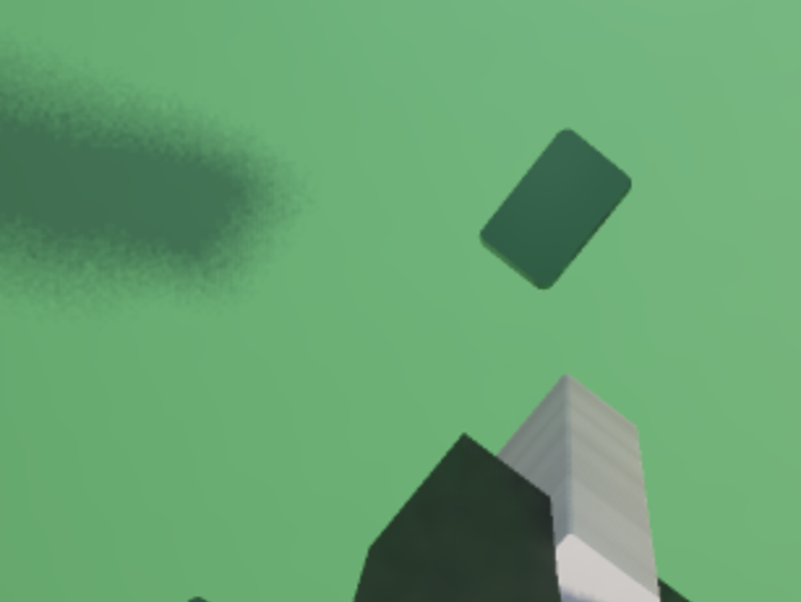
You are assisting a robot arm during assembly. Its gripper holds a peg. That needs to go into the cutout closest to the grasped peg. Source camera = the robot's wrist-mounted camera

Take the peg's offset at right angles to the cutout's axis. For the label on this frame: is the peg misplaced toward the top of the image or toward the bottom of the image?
Bottom
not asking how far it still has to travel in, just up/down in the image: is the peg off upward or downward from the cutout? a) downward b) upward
a
